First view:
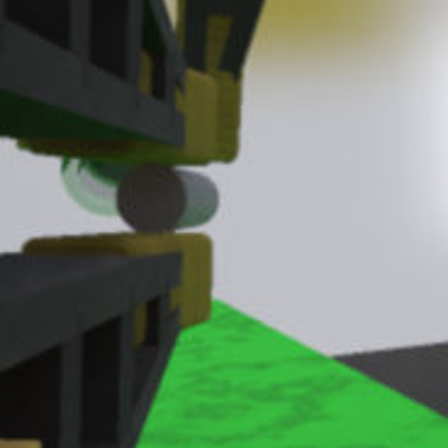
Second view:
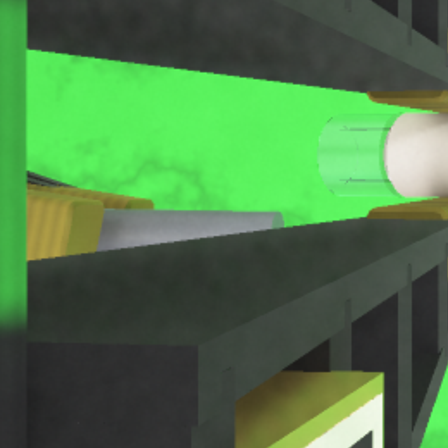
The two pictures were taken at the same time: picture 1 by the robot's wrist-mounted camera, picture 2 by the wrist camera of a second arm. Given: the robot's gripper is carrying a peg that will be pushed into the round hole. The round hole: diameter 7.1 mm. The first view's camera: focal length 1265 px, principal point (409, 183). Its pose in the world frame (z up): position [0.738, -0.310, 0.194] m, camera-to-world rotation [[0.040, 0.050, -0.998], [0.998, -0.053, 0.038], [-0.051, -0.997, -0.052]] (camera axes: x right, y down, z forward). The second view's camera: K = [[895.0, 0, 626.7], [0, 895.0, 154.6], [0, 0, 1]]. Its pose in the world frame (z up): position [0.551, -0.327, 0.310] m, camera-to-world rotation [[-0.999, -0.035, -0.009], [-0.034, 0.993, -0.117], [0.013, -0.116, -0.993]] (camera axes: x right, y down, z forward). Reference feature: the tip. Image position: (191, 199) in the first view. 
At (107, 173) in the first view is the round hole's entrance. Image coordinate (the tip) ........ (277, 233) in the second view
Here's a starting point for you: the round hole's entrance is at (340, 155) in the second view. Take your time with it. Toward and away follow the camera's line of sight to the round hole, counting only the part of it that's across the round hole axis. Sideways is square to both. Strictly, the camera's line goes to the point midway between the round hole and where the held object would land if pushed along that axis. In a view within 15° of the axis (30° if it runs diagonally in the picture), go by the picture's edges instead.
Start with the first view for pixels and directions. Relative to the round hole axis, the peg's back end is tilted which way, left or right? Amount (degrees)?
Left, 8°
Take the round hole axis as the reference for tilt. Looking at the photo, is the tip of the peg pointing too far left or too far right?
It's pointing too far right.
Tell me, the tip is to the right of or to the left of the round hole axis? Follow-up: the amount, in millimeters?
Right, 9.9 mm
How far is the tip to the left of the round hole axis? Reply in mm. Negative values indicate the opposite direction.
-9.9
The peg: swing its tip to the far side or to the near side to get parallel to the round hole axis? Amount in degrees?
Near side, 19°
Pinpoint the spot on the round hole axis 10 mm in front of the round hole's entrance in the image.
(92, 203)
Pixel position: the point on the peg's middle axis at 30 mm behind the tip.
(153, 198)
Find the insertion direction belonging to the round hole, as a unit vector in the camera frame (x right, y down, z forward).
[-0.05, -0.34, 0.94]
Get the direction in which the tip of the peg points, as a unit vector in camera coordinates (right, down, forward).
[-0.06, 0.01, 1.00]
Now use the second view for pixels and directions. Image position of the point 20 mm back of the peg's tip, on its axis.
(126, 231)
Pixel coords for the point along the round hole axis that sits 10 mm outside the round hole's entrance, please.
(277, 155)
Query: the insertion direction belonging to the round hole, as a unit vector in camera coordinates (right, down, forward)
[0.96, 0.00, -0.28]
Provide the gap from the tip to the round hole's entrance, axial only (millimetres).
9.2 mm
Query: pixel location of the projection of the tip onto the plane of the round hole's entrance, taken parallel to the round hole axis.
(336, 235)
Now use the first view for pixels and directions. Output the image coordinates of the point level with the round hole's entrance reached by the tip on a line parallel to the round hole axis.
(200, 172)
